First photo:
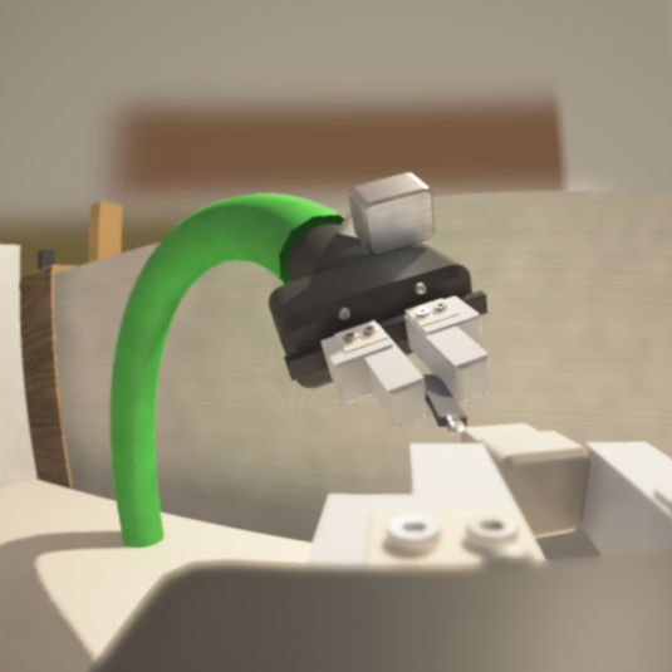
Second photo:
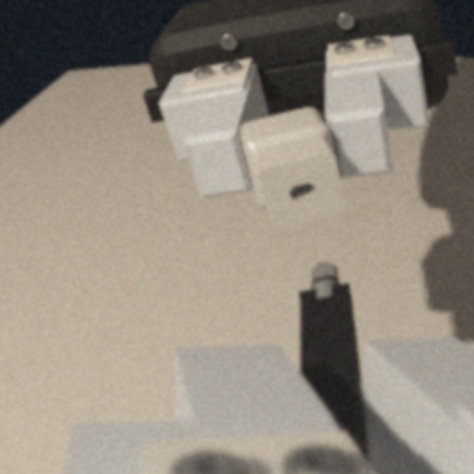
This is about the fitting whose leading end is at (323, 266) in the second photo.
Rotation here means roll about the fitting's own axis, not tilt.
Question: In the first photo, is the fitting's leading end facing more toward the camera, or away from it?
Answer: Toward
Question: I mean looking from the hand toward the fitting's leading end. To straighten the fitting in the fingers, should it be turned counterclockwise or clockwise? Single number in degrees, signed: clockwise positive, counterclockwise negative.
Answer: 18.3
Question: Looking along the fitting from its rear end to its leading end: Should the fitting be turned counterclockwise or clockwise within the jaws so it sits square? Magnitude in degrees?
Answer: Clockwise, 18.3 degrees
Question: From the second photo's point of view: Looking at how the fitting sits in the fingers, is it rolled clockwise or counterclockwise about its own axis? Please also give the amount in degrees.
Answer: Counterclockwise, 18.3 degrees
